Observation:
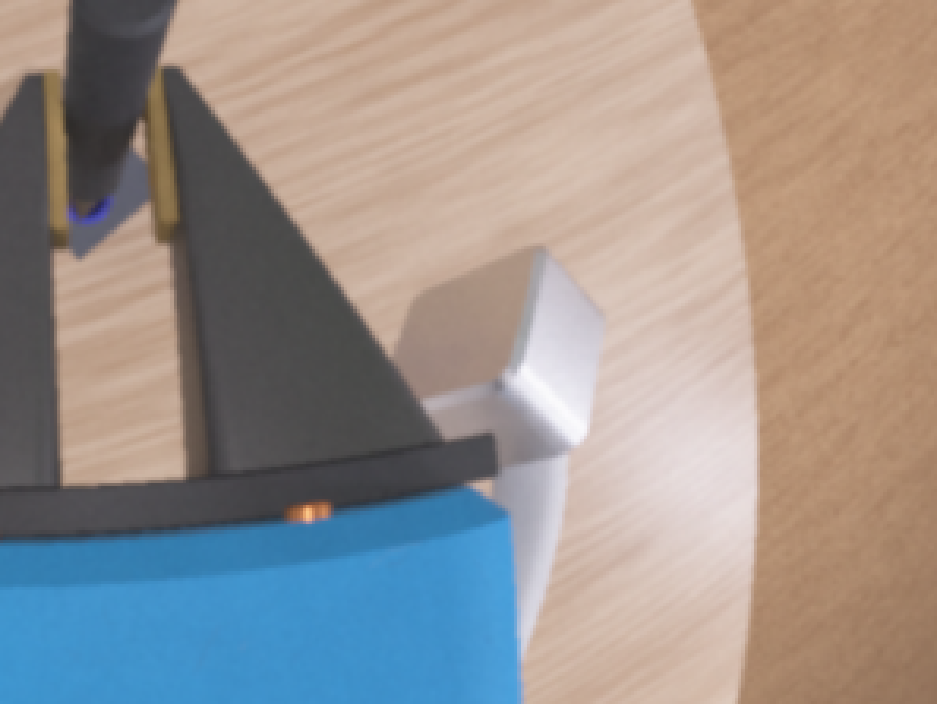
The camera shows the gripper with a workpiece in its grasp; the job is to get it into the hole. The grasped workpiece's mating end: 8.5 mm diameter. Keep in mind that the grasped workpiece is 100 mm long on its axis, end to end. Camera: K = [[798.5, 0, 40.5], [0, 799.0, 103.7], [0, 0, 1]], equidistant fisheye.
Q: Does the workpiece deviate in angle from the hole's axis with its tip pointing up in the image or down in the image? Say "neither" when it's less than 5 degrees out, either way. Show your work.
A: Tip at (80, 217)
50 mm back along its center line: (95, 142)
If it were straight, that would be at (81, 263)
The difference has a component of 118.1 px up in the image
At about 6.13 px/mm, that's 118.1 / 6.13 = 19.3 mm
Its rear end leans asin(19.3 / 50) = 23° that way, so its tip points down in the image
Answer: down
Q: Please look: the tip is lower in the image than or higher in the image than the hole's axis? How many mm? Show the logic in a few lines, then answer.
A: Tip at (80, 217), hole at (86, 198)
Gap along the axis ≈ 3.4 mm
Pushed straight in, it lands at (80, 214)
Its miss has a component of 16.4 px down in the image
Scale that way ≈ 4.37 px/mm
Offset = 16.4 / 4.37 = 3.8 mm
Answer: lower, 3.8 mm
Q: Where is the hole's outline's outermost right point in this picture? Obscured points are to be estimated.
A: (105, 198)
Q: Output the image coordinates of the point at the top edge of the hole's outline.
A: (86, 178)
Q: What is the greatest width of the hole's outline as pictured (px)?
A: 39 px
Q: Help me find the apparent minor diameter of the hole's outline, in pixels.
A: 39 px
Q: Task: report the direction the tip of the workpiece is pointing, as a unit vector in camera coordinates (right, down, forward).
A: [0.00, 0.38, 0.93]
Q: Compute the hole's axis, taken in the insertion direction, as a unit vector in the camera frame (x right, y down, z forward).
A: [0.05, -0.01, 1.00]
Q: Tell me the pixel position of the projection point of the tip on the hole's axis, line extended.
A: (86, 200)
